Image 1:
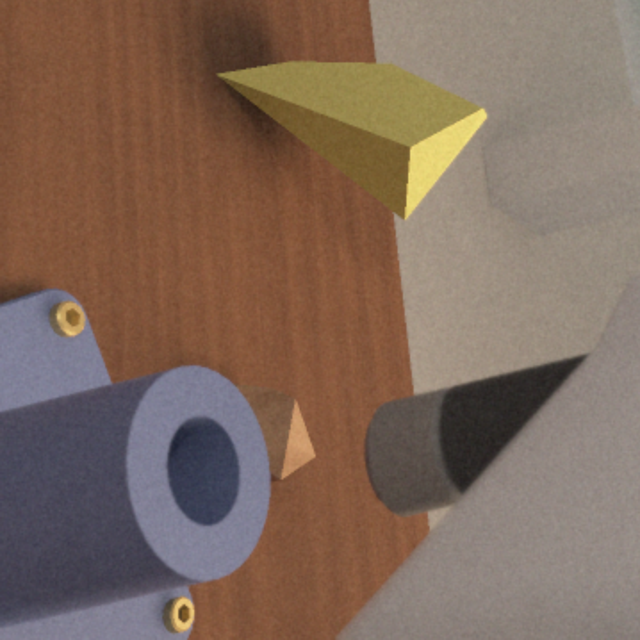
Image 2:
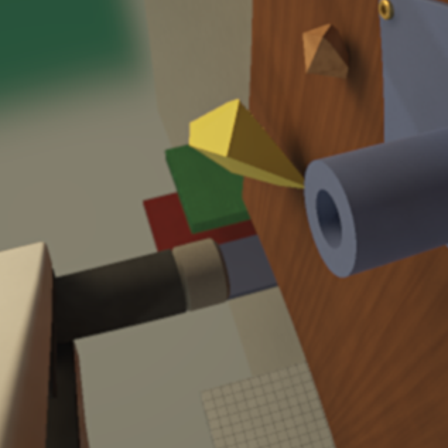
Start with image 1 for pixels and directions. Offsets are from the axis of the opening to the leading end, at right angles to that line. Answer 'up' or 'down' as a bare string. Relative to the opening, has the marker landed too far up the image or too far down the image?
down
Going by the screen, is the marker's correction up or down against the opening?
The correction is up on the screen.
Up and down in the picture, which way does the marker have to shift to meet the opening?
Up
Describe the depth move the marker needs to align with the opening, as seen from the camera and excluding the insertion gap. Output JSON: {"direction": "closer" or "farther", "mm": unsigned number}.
{"direction": "farther", "mm": 8.3}
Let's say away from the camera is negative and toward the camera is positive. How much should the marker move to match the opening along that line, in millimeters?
-8.3 mm
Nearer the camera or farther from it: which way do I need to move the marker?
Farther from it.
